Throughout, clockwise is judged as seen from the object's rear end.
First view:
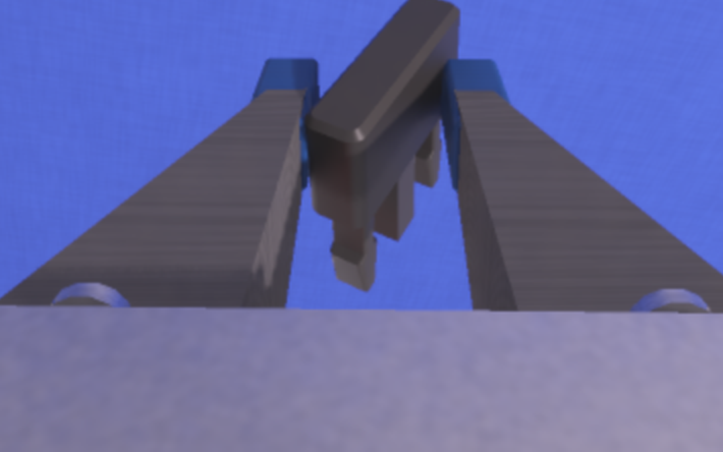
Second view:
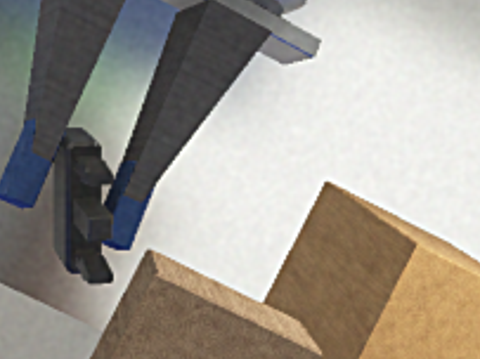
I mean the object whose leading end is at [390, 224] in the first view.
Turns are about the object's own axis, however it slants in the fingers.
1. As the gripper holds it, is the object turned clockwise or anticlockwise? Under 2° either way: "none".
clockwise
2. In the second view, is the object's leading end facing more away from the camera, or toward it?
toward
